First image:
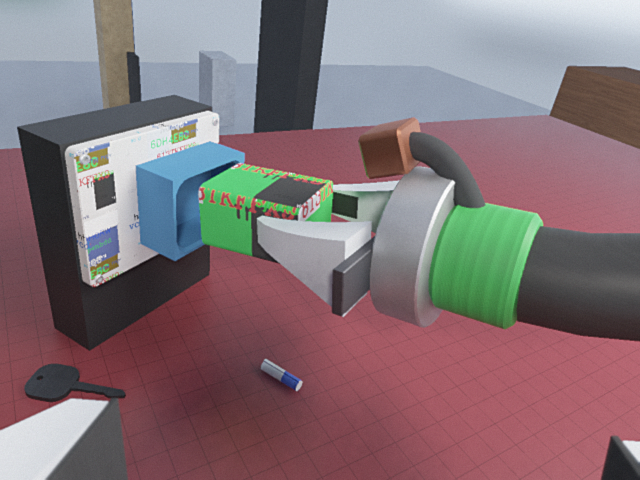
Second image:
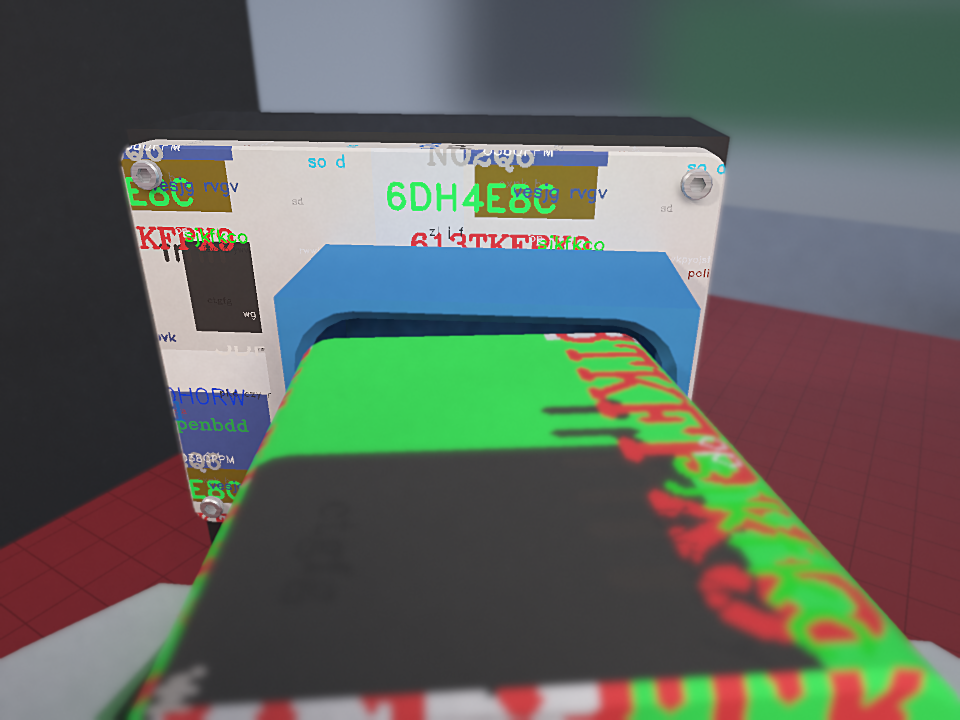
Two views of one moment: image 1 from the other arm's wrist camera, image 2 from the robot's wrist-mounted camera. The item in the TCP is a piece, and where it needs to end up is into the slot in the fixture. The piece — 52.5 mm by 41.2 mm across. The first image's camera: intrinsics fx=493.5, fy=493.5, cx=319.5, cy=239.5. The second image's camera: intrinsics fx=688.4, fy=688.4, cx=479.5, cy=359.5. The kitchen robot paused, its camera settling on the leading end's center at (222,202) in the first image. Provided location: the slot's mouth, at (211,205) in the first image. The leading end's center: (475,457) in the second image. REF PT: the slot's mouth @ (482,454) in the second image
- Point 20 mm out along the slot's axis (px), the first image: (234,215)
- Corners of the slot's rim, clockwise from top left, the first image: (177,185), (240,160), (237,221), (179,253)
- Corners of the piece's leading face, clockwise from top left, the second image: (302,342), (643,335), (623,555), (323,568)
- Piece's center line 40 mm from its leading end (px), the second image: (502,639)
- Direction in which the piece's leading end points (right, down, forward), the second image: [-0.08, -0.35, 0.94]
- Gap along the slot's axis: 10.1 mm
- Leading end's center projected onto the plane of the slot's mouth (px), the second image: (479,425)
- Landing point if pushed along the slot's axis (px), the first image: (210,197)

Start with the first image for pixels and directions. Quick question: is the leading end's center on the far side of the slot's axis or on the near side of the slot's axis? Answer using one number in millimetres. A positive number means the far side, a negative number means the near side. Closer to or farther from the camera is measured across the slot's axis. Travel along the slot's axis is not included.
-3.6

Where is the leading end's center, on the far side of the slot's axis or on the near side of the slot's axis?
Near side

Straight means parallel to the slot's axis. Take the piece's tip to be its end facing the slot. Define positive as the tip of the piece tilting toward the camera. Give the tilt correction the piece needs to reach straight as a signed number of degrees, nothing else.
-4

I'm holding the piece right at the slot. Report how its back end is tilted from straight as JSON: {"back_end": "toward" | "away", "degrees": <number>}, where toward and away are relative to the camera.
{"back_end": "away", "degrees": 4}

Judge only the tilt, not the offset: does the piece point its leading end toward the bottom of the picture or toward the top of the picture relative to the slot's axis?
Down

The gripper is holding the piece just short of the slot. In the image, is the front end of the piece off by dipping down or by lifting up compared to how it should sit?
down

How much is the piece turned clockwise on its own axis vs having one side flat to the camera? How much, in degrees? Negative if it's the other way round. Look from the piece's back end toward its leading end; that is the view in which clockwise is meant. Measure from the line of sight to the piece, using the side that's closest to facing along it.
-28

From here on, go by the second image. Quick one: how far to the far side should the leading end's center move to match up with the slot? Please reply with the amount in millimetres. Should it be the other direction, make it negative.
+5.9
